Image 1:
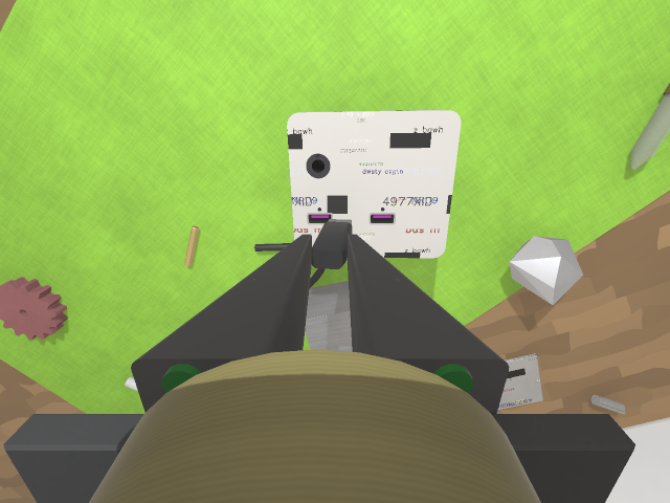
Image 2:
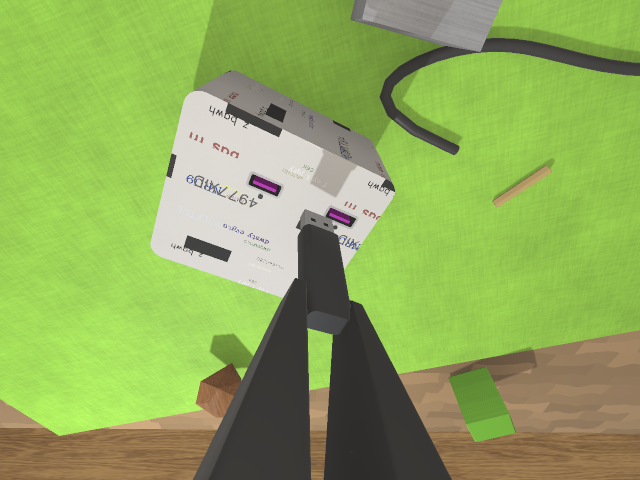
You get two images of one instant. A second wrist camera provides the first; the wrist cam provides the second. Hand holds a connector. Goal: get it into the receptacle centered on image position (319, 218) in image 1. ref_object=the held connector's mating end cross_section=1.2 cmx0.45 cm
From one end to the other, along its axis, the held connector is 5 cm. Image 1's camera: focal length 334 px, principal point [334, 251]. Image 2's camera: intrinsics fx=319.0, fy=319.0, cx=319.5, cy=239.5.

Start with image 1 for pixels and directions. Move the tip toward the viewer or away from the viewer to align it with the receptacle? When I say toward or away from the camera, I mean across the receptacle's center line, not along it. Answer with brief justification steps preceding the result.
Image 1: tip at [340, 223], receptacle at [319, 218]
Image 2: tip at [316, 218], receptacle at [340, 217]
Let g be the gap along the axis, d the offset away from image 1's camera, and s the offset to the right in image 1
s ≈ 11.3 mm
In image 1 it looks -0.7 mm out along the axis: 0.31 g + 0.95 d - 0.09 s = -0.7
In image 2 it looks -1.1 mm out along the axis: 0.51 g - 0.59 d - 0.62 s = -1.1
Solving: g = 8.7 mm, d = -2.5 mm
Final answer: away
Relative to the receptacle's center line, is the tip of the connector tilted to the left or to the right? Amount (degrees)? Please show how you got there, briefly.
Tip at [340, 223]
50 mm back along its center line: [327, 259]
If it were straight, that would be at [336, 264]
The difference has a component of 10.0 px to the left
At about 2.59 px/mm, that's 10.0 / 2.59 = 3.9 mm
Its tail end leans asin(3.9 / 50) = 4° that way, so its tip points to the right
Final answer: right, 4°
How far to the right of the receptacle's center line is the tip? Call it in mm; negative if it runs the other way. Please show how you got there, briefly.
Tip at [340, 223], receptacle at [319, 218]
Gap along the axis ≈ 8.8 mm
Pushed straight in, it lands at [340, 218]
Its miss has a component of 20.5 px to the right
Scale that way ≈ 1.82 px/mm
Offset = 20.5 / 1.82 = 11.3 mm
Final answer: +11.3
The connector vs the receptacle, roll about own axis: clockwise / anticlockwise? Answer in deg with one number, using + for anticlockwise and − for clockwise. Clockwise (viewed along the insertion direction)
-1
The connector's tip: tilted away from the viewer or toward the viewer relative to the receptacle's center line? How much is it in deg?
away, 1°
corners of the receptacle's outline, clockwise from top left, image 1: [308, 214], [331, 214], [331, 223], [308, 223]
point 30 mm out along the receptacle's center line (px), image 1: [314, 238]
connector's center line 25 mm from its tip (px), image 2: [320, 260]
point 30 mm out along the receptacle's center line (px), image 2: [346, 261]
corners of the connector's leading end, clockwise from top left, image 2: [304, 208], [332, 219], [327, 227], [299, 217]
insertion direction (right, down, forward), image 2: [-0.01, -0.56, 0.83]
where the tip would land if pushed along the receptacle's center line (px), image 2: [316, 207]
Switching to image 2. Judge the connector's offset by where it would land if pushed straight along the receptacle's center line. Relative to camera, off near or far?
Near
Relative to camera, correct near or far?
Far
